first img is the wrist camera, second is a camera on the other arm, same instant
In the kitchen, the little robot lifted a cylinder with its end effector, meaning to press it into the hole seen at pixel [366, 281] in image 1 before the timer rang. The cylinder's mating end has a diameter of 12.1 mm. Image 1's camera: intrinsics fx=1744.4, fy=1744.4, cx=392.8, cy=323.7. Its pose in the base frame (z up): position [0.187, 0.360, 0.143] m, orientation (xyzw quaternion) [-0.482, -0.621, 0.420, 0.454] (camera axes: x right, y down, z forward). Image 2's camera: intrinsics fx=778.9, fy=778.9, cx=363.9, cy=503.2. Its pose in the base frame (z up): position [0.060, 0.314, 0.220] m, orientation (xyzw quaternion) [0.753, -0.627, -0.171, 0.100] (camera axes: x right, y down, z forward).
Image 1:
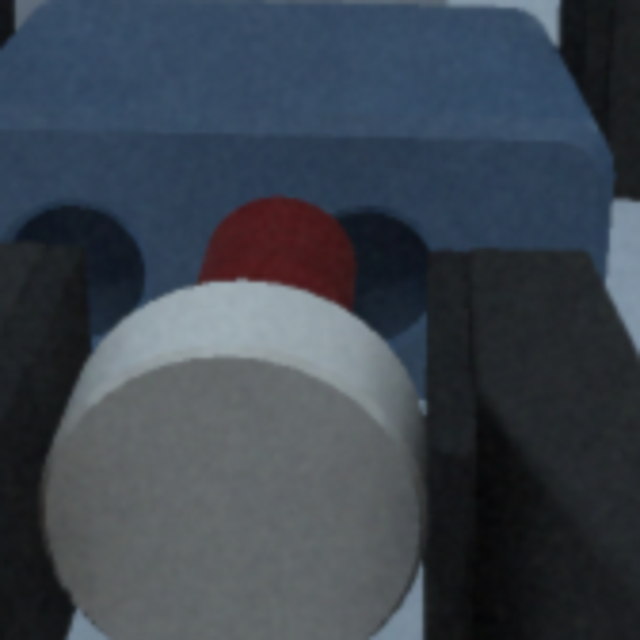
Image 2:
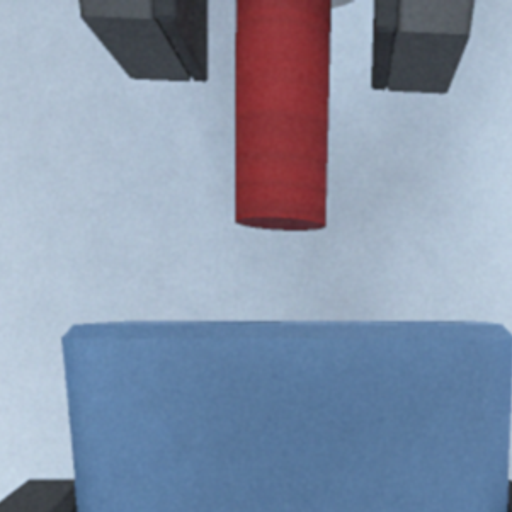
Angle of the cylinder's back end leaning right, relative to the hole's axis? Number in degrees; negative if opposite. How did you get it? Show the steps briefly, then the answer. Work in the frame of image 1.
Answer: Tip at [280, 267]
30 mm back along its center line: [247, 445]
If it were straight, that would be at [264, 424]
The difference has a component of 17.2 px left
At about 15.7 px/mm, that's 17.2 / 15.7 = 1.1 mm
Its back end leans asin(1.1 / 30) = 2° that way, so its tip points right
Answer: -2
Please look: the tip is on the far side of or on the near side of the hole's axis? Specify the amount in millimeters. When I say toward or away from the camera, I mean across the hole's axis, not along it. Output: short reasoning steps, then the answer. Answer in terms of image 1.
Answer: Image 1: tip at [280, 267], hole at [366, 281]
Image 2: tip at [280, 224], hole at [237, 322]
Let g be the gap along the axis, d the offset away from image 1's camera, and s the offset to the right in image 1
s ≈ -7.2 mm
In image 1 it looks -1.4 mm out along the axis: 0.34 g + 0.94 d + 0.07 s = -1.4
In image 2 it looks 12.6 mm out along the axis: 1.0 g + 0.02 d = 12.6
Solving: g = 12.7 mm, d = -5.6 mm
Answer: near side, 5.6 mm
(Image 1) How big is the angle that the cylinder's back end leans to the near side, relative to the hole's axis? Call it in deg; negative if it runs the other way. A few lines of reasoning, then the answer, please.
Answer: Tip at [280, 267]
30 mm back along its center line: [247, 445]
If it were straight, that would be at [264, 424]
The difference has a component of 22.1 px to the far side
At about 14.23 px/mm, that's 22.1 / 14.23 = 1.6 mm
Its back end leans asin(1.6 / 30) = 3° that way, so its tip points to the near side
Answer: -3
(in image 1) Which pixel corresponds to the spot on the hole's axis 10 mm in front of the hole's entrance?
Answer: [368, 322]
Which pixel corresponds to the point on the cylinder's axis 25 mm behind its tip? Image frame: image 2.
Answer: [283, 15]
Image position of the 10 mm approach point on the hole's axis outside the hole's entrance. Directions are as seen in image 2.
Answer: [234, 249]
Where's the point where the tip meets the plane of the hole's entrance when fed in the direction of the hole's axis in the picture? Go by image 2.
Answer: [283, 323]
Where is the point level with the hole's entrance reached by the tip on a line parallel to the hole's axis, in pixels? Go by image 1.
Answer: [285, 218]
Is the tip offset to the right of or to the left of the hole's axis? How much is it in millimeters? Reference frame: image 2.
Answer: right, 6.4 mm
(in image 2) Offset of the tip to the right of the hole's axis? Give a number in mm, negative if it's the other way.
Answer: 6.4
